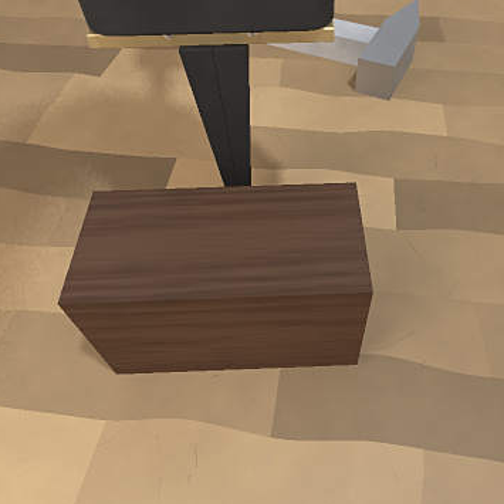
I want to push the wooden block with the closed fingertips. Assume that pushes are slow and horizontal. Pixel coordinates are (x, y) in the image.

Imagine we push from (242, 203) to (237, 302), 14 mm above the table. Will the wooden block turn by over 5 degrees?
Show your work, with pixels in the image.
In the image, it goes mostly down.
The center of mass is at (231, 282). Projected to the push's height, it's at (236, 304).
The push's line passes through the center of mass.
Pushing down, through the center of mass, slides it with almost no turn.
Answer: No
